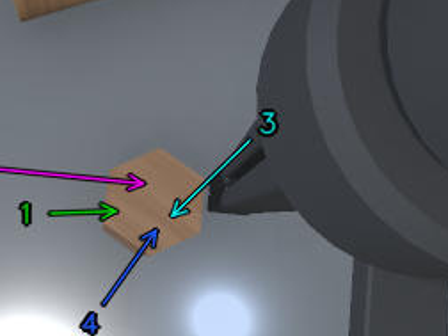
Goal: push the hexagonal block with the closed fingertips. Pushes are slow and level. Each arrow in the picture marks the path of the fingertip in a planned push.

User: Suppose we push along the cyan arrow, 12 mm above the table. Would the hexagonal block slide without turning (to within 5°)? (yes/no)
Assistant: no
